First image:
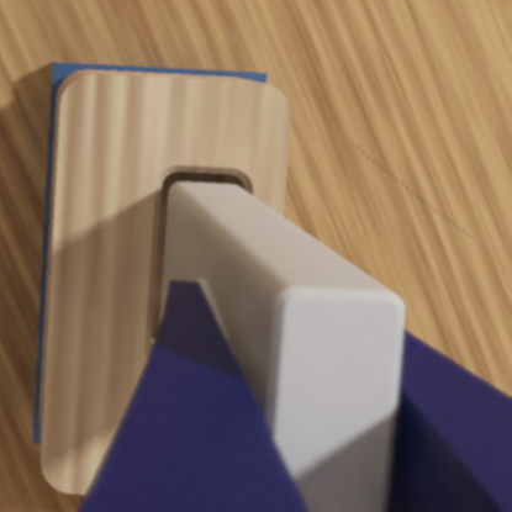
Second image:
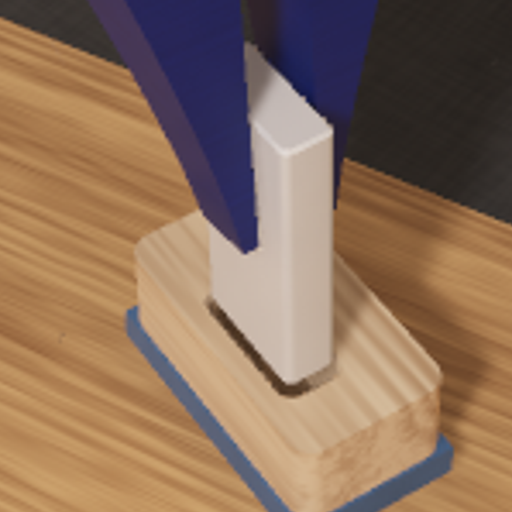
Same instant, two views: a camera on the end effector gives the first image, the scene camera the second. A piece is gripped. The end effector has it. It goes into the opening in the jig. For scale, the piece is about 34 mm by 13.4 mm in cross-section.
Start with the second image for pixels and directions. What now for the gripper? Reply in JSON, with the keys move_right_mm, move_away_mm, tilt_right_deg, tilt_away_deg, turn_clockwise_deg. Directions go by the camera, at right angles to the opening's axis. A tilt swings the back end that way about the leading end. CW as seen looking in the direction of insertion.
{"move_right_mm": 0.3, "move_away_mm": -0.5, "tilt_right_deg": 0, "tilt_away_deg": 0, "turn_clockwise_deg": 0}
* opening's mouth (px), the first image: (198, 271)
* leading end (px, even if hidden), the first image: (199, 276)
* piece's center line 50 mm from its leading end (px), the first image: (266, 366)
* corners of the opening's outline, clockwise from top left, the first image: (163, 171), (247, 175), (233, 369), (150, 365)
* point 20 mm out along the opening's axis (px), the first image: (219, 300)
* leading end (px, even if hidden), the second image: (271, 328)
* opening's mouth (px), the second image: (272, 334)
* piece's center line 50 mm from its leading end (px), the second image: (267, 183)
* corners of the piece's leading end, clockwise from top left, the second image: (213, 295), (254, 274), (331, 362), (288, 385)
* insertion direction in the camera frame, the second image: [-0.01, 0.71, 0.70]
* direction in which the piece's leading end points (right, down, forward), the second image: [-0.01, 0.71, 0.70]
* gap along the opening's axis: 1 mm
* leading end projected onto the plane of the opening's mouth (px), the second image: (271, 332)
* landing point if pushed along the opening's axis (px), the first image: (198, 274)
